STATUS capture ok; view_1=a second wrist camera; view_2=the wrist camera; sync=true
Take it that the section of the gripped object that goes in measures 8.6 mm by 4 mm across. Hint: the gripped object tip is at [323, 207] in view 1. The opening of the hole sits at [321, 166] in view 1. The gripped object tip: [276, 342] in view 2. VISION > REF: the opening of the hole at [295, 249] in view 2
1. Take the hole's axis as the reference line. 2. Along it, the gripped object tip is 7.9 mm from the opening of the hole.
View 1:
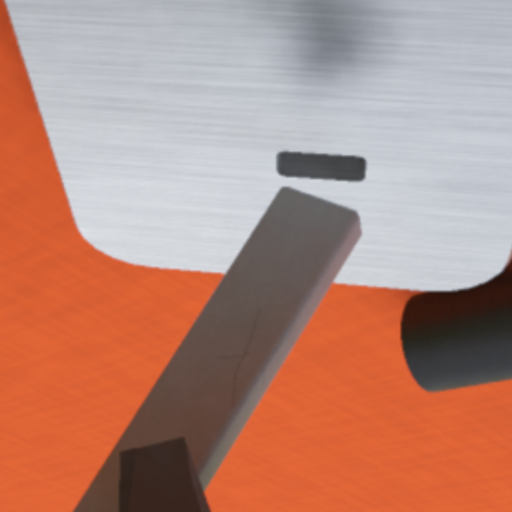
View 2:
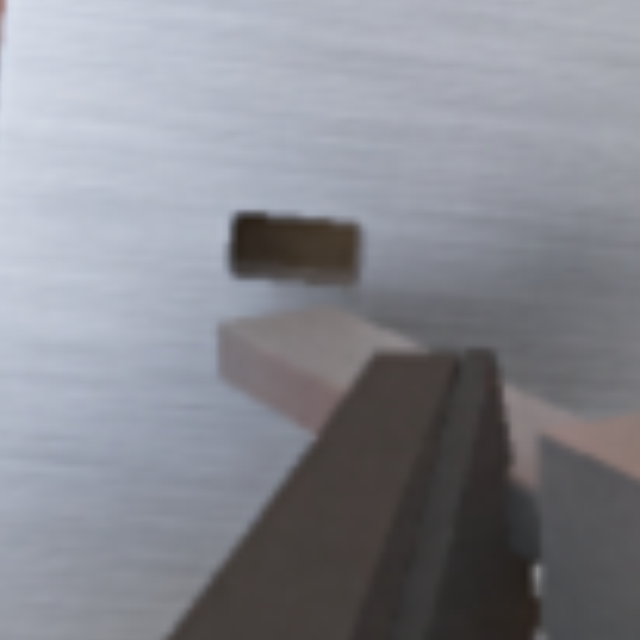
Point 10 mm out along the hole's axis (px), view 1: [309, 252]
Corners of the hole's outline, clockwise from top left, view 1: [276, 150], [367, 156], [364, 182], [276, 176]
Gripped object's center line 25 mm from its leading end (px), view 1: [190, 419]
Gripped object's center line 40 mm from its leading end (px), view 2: [605, 511]
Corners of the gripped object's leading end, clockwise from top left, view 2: [220, 326], [329, 311], [331, 357], [222, 373]
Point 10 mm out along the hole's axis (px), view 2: [300, 273]
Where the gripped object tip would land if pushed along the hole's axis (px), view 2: [273, 320]
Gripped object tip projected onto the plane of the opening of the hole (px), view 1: [332, 138]
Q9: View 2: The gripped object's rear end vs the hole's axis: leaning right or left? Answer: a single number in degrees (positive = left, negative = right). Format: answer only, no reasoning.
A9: -22
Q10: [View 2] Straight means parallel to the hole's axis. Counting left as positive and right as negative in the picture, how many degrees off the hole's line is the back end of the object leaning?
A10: -22°
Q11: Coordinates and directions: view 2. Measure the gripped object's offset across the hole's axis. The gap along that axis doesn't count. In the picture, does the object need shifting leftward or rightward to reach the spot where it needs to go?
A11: It needs shifting rightward.
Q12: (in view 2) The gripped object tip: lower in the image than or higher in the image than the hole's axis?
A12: Lower
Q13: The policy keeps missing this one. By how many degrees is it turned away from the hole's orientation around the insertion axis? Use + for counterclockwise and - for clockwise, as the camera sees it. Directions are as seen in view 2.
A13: 8°
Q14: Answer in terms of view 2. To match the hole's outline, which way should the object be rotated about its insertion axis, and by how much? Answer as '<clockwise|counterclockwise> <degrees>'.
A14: clockwise 8
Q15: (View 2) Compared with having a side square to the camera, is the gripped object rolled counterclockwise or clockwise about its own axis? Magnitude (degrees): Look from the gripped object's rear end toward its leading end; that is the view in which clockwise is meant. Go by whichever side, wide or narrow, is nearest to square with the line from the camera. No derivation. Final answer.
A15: Counterclockwise, 32°
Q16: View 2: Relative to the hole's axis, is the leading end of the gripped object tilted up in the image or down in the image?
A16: Up
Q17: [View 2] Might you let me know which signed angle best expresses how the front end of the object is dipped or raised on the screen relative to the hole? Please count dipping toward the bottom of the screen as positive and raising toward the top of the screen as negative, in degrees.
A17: -3°
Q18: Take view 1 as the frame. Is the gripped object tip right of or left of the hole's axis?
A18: Right
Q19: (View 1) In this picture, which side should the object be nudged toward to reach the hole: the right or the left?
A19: It should be nudged toward the left.
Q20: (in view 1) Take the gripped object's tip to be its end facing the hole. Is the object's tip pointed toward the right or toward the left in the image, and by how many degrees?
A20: Toward the right, 22°
